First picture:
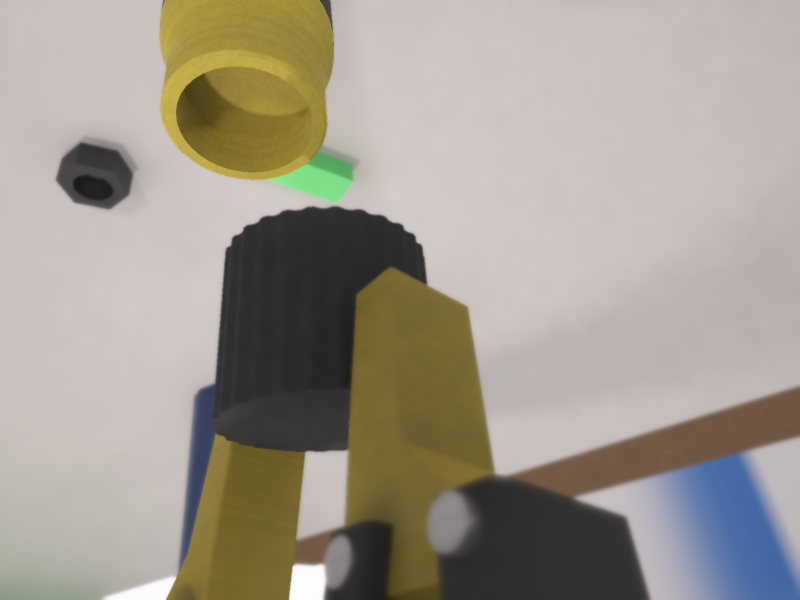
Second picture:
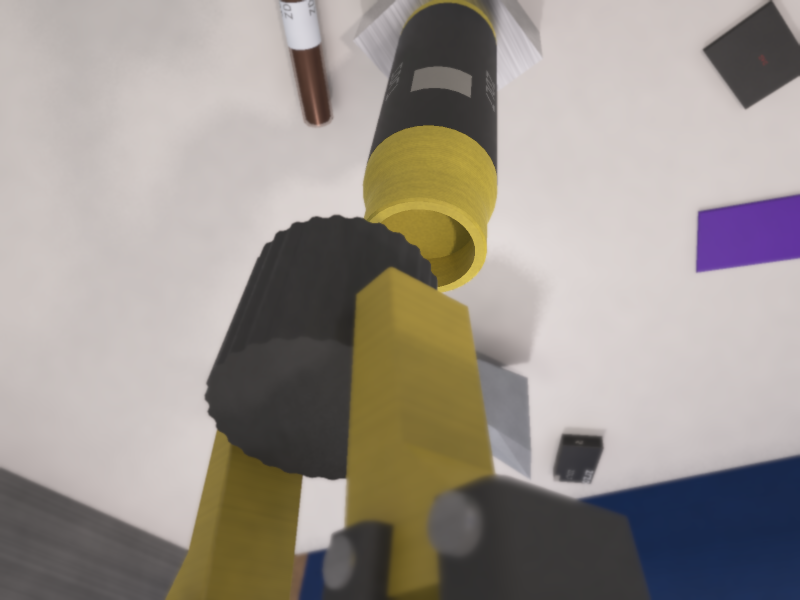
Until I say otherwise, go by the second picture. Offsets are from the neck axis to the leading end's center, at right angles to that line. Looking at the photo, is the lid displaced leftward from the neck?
Yes
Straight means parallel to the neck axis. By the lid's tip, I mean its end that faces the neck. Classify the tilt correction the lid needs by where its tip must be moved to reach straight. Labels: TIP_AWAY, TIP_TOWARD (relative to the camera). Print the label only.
TIP_TOWARD
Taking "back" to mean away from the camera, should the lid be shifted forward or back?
back
